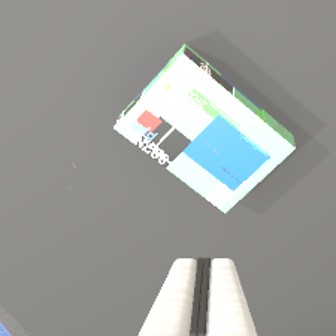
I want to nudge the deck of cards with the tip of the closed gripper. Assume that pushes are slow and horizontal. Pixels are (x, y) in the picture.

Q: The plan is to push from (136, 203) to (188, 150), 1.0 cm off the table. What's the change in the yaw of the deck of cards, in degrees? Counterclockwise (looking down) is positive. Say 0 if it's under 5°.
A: 0
